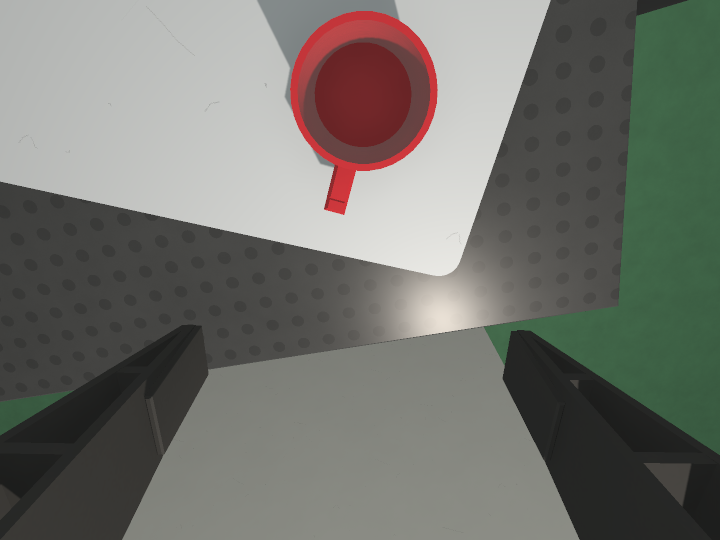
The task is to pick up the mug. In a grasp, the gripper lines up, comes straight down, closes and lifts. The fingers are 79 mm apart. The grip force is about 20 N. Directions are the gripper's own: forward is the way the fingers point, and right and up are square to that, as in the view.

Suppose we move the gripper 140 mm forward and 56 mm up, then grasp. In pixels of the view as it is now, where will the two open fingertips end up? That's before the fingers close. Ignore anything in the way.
(285, 108) and (436, 111)

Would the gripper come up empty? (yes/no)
no
